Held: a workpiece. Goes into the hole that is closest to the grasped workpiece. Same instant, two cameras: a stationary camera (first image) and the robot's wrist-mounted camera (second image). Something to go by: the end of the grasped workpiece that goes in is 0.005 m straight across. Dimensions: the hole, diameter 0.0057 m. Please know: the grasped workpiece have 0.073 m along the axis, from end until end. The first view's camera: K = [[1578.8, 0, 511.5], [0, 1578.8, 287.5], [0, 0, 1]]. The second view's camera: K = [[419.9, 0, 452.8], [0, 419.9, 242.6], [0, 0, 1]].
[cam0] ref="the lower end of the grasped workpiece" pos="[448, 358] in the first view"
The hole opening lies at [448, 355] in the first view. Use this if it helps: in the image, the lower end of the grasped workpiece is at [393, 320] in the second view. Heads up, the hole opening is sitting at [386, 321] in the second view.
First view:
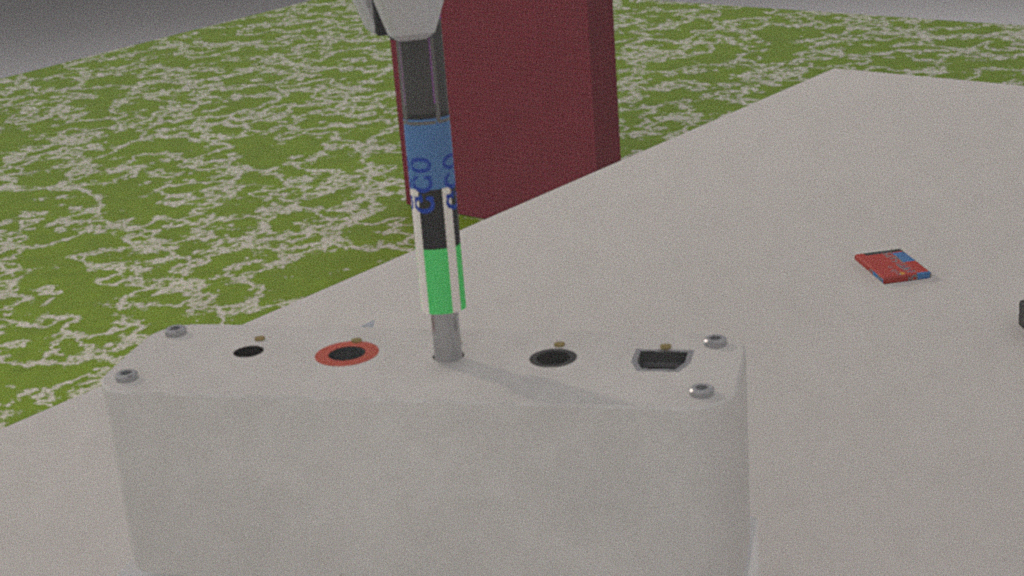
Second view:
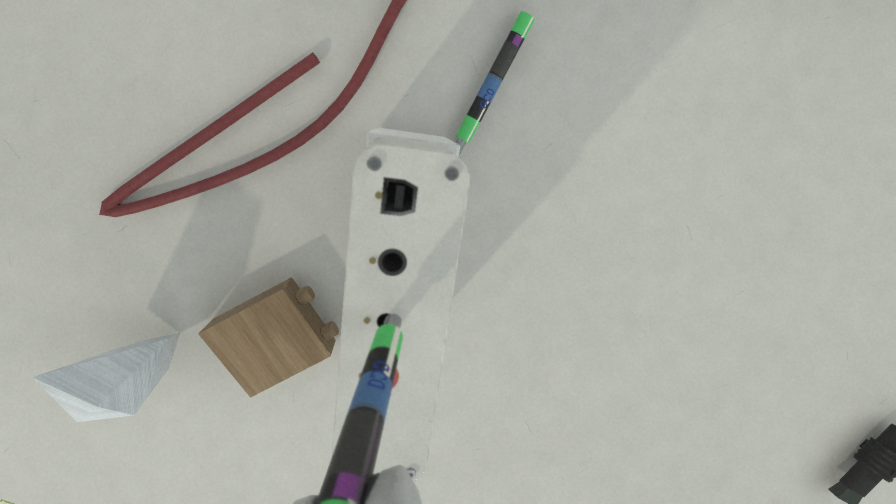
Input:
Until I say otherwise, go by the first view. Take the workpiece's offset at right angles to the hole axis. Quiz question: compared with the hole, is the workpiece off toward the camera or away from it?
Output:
Toward it

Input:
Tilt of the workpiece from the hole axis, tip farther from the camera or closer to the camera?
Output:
closer

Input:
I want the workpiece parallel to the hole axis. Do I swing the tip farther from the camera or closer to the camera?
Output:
farther
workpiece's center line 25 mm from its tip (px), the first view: [435, 219]
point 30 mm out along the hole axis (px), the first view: [433, 193]
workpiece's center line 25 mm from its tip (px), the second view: [379, 370]
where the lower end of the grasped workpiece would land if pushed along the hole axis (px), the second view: [393, 320]
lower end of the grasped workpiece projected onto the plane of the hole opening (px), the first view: [448, 360]
